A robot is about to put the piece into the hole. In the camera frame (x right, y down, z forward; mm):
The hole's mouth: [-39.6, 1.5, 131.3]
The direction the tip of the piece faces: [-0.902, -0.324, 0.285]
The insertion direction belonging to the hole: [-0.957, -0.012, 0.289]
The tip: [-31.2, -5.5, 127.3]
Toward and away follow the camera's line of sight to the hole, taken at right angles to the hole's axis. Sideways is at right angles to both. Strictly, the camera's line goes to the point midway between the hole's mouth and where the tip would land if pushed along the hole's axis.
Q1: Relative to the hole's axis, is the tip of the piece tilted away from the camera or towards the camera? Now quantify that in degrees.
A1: 1 degree away
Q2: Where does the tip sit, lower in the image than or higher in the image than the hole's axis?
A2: Higher
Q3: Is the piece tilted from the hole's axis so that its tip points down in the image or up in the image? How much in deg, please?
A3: 18 degrees up
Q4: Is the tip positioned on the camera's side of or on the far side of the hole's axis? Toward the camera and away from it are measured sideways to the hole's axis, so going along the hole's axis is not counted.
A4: Camera's side
